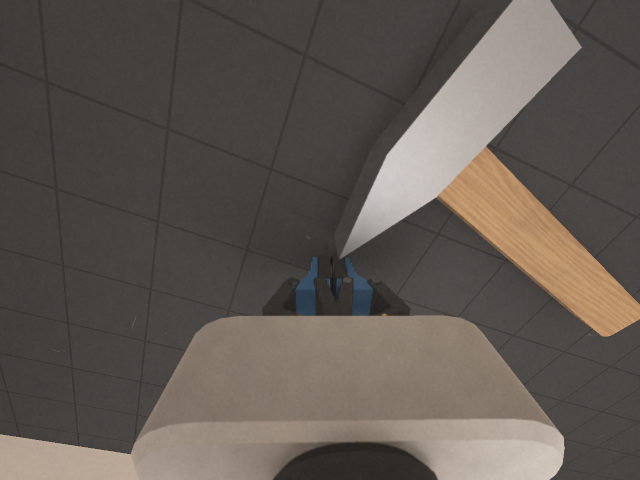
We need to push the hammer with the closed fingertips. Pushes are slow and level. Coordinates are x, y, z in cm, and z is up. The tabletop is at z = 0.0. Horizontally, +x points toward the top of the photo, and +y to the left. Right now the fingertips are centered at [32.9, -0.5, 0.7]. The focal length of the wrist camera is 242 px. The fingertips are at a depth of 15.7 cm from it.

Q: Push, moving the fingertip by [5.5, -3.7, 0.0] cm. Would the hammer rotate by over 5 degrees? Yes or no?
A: Yes

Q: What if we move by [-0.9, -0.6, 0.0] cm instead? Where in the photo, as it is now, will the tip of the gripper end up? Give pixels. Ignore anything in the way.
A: [339, 280]
